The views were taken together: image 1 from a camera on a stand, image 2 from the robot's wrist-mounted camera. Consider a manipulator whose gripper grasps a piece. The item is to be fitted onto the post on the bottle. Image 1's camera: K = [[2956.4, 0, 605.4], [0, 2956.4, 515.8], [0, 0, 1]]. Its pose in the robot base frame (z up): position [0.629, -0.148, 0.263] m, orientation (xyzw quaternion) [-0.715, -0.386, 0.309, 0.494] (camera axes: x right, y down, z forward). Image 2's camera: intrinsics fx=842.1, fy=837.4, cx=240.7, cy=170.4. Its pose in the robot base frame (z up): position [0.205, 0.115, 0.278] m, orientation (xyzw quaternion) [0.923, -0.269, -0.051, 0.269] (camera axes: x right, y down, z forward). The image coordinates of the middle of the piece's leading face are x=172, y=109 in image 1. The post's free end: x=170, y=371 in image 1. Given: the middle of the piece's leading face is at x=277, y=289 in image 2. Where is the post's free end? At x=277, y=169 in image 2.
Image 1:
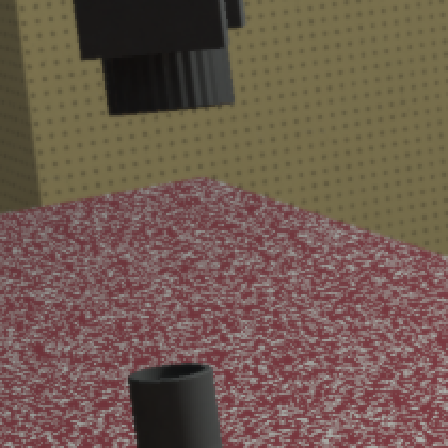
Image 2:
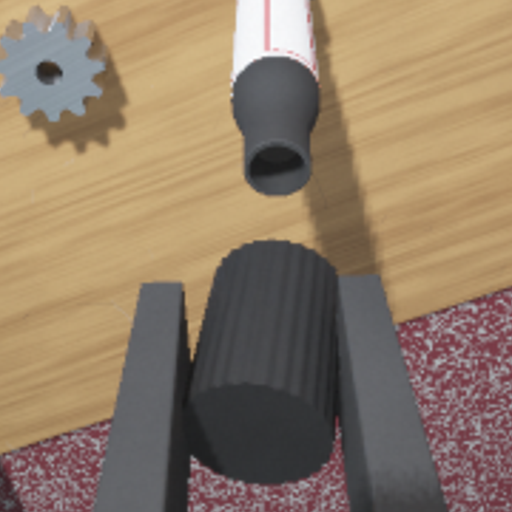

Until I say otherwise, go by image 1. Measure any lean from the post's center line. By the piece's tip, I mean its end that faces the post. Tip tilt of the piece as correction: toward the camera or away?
As correction, the tip should be tilted 6.9° away from the camera.
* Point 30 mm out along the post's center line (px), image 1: x=147, y=197
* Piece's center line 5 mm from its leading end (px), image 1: x=168, y=79
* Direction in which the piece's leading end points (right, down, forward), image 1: [0.11, 0.99, 0.13]
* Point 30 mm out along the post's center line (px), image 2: x=279, y=261
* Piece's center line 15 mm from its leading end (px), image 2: x=267, y=359
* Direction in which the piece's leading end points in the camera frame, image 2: [0.14, -0.56, 0.81]
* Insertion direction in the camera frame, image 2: [0.02, -0.55, 0.84]
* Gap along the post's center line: 0.0441 m
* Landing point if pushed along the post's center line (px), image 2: x=275, y=146
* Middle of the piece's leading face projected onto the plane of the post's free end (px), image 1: x=204, y=368

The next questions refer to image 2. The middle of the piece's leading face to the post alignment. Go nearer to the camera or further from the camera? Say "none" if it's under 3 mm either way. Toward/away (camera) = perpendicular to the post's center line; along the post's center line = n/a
Further

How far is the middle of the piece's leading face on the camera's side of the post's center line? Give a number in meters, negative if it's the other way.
0.0058
